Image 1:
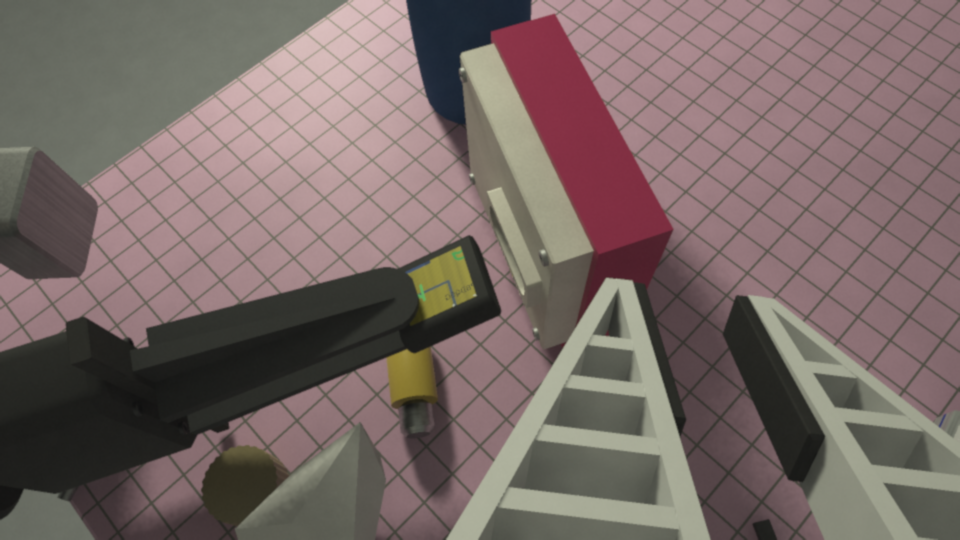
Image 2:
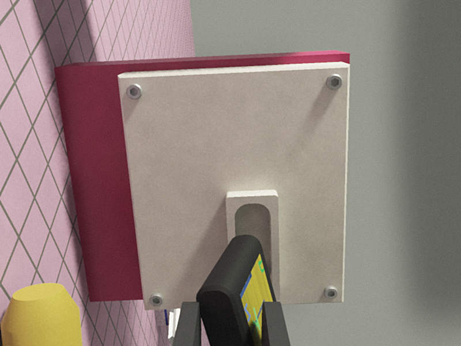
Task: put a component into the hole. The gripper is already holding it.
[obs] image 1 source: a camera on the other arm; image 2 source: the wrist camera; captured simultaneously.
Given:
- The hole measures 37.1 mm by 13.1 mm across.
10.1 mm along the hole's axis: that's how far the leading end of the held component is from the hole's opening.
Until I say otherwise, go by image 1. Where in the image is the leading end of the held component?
(486,272)
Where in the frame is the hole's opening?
(506,249)
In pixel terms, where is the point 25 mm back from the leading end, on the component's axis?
(425,300)
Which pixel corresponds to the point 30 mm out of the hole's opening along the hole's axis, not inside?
(429,274)
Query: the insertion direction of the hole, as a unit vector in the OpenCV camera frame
[0.94, -0.31, 0.11]
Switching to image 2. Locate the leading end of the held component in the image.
(255,280)
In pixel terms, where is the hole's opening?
(253,250)
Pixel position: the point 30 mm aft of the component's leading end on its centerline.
(232,331)
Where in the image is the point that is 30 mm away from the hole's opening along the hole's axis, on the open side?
(258,294)
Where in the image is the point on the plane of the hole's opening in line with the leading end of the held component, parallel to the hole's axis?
(254,266)
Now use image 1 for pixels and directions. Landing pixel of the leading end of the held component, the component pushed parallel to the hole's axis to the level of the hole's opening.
(512,264)
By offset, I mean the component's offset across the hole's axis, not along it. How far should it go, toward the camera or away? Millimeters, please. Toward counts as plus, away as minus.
-3 mm
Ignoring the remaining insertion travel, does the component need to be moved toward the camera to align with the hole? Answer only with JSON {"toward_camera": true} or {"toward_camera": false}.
{"toward_camera": false}
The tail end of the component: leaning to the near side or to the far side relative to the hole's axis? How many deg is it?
far side, 14°
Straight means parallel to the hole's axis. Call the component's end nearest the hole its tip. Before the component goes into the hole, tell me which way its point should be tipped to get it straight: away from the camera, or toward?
Away
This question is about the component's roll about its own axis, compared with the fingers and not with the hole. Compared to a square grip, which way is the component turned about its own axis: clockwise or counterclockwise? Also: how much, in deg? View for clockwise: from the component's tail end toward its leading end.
counterclockwise, 16°
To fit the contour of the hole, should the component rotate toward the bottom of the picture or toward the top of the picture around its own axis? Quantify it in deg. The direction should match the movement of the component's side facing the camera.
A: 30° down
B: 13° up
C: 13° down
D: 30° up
C
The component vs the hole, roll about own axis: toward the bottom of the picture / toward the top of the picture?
up
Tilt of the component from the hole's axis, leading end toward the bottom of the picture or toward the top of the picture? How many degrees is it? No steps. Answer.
up, 7°
